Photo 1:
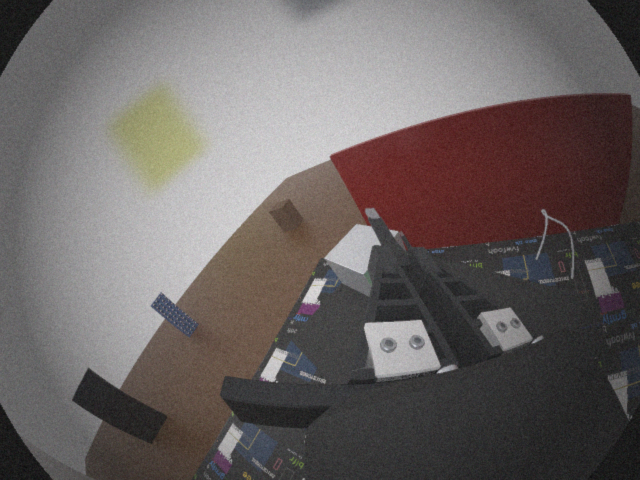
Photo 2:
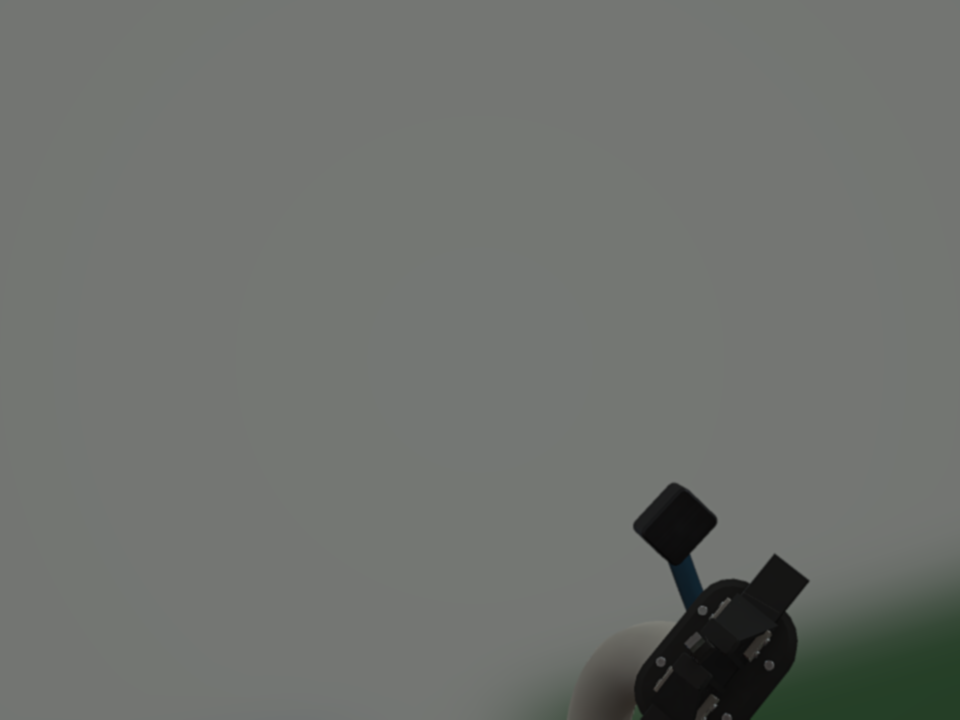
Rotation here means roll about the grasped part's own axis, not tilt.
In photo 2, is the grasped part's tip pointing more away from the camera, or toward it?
Toward
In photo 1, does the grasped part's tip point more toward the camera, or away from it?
Away
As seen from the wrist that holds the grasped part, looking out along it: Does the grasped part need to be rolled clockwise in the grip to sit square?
Yes
